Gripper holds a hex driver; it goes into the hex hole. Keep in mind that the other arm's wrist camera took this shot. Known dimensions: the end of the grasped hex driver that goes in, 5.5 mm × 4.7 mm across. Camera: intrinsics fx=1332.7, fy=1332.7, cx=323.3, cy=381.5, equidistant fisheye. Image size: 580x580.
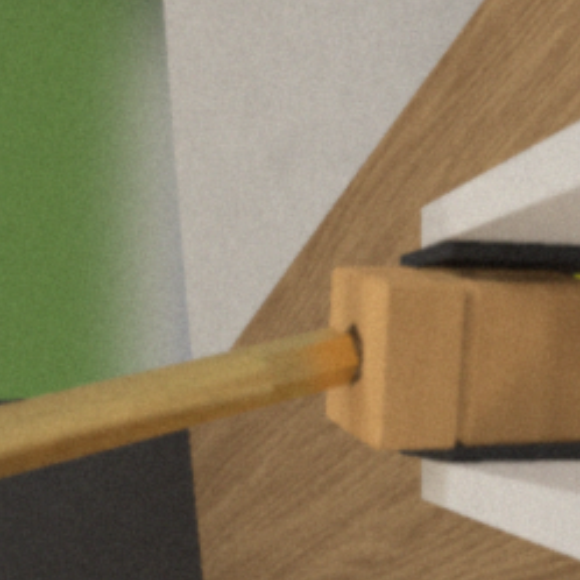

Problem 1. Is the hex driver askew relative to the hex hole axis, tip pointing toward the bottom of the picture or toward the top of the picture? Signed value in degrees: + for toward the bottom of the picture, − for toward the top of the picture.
-11
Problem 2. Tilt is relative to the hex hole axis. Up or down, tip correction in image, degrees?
Down 11°
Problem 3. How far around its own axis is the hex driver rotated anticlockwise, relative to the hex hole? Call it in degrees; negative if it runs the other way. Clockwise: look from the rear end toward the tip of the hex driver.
+21
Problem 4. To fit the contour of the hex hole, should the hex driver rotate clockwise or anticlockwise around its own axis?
clockwise
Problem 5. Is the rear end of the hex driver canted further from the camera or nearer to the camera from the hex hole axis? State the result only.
nearer
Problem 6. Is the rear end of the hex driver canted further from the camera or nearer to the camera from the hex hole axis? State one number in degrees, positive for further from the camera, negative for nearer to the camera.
-19
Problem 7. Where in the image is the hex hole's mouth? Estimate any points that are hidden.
[352, 355]
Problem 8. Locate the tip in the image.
[342, 355]
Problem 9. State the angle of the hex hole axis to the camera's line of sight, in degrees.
70
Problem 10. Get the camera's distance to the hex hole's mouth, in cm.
12.2 cm
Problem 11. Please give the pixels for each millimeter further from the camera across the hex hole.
3.7
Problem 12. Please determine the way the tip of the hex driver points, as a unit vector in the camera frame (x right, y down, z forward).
[0.78, -0.21, 0.60]
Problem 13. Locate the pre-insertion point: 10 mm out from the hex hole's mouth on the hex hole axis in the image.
[247, 356]
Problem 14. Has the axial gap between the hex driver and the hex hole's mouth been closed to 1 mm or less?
yes
